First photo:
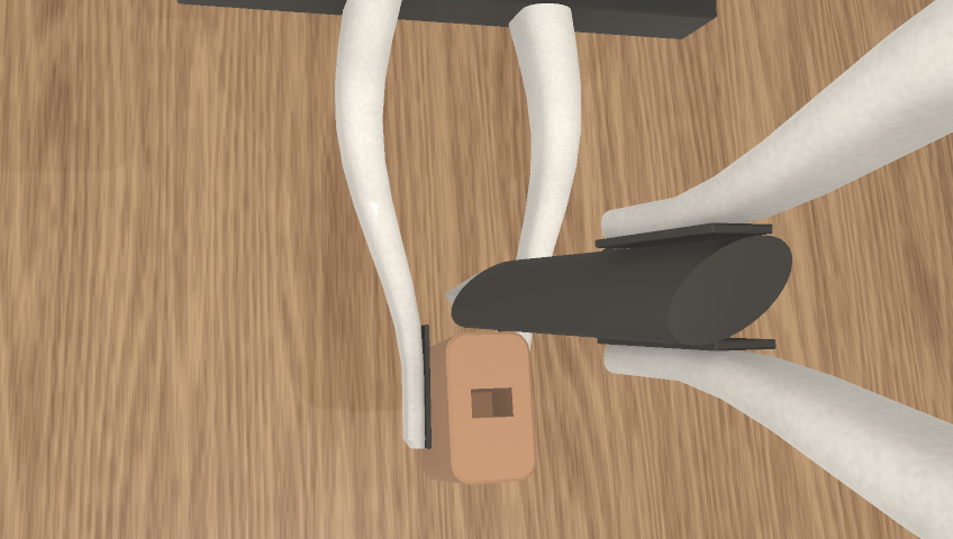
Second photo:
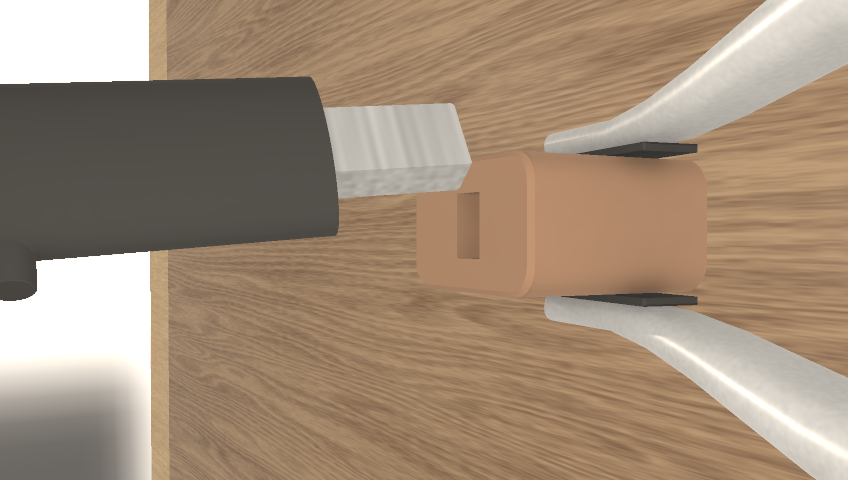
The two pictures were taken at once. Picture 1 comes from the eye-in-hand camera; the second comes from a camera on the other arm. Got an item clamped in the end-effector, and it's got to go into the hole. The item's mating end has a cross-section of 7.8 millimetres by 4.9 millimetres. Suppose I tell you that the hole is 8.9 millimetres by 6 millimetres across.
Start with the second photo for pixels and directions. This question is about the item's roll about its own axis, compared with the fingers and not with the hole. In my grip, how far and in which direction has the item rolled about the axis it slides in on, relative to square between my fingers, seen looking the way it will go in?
30° counterclockwise
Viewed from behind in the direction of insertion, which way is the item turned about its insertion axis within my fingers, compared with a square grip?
Anticlockwise
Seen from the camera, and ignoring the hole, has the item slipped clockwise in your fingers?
No
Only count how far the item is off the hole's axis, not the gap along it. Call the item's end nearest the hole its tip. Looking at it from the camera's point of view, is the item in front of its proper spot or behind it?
front
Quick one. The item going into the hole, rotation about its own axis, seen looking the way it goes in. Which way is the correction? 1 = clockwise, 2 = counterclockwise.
1
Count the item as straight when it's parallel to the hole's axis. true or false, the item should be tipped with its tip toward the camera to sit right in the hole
false
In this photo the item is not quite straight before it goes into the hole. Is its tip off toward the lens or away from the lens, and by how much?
Toward the lens, 8°
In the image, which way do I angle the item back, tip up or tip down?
Tip down
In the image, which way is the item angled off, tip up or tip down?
Tip up
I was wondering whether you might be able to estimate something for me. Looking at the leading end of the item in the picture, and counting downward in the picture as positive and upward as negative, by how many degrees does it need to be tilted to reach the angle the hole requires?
+5°
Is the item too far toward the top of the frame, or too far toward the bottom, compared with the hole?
Too far toward the top
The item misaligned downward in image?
No
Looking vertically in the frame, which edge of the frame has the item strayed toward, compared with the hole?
The top edge
